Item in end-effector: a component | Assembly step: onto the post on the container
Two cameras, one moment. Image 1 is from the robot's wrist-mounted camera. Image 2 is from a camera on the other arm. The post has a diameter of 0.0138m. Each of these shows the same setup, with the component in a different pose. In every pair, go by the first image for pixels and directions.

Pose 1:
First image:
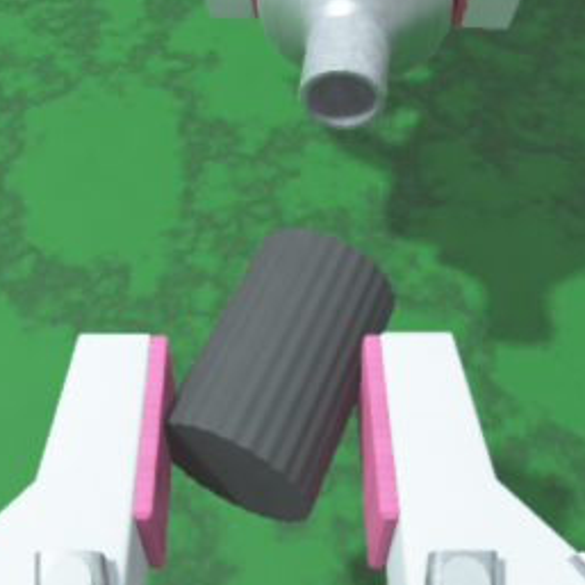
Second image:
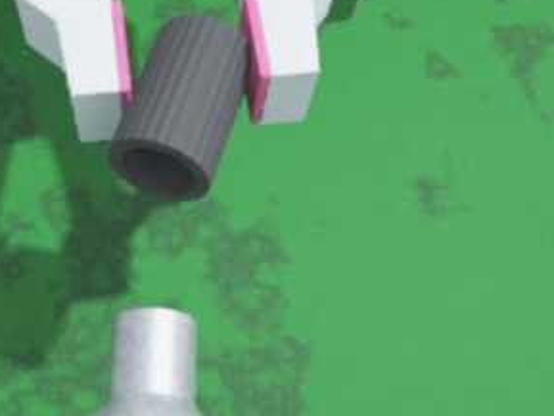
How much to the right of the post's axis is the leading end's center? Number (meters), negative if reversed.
0.001

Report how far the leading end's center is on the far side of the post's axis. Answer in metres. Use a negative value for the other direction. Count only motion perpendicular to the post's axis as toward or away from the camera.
0.004

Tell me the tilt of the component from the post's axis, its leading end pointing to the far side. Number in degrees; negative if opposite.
-2

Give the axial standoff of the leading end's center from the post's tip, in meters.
0.030

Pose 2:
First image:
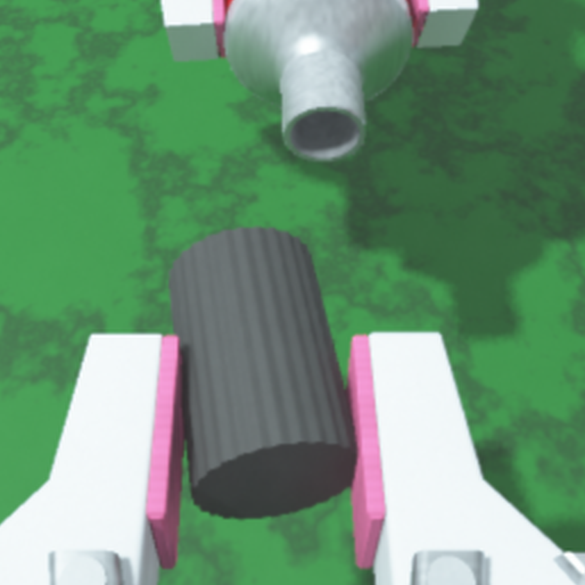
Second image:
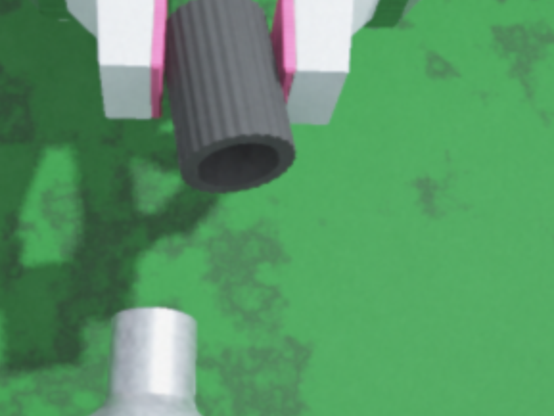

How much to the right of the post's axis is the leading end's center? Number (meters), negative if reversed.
-0.013

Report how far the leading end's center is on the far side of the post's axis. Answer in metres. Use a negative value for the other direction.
-0.003

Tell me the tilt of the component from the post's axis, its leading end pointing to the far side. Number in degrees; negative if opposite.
0

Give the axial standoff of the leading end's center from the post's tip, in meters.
0.028

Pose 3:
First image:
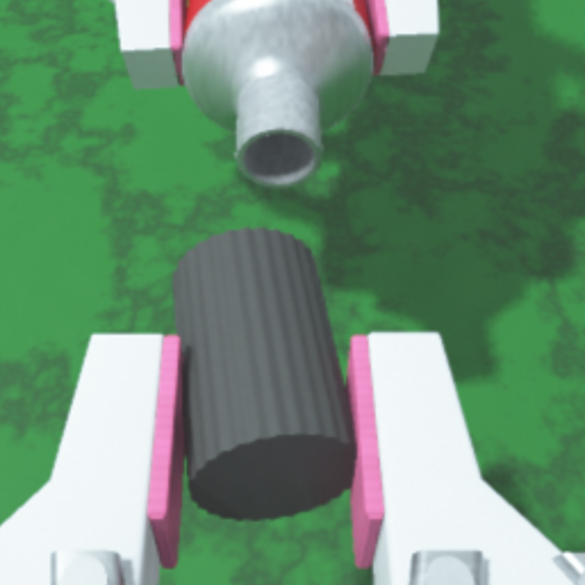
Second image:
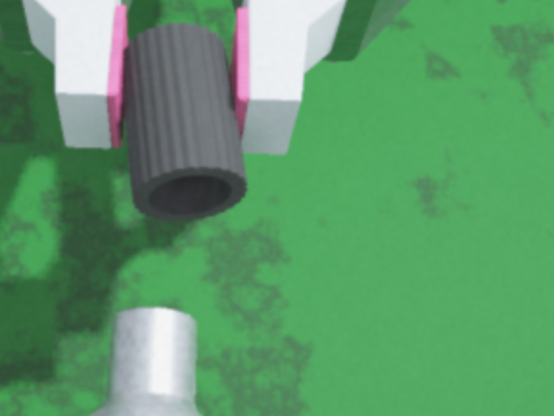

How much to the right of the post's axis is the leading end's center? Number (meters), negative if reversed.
-0.005

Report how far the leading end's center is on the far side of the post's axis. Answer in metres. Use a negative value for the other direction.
0.000

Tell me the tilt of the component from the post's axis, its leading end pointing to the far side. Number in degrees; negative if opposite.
0

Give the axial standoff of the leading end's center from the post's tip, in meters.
0.023
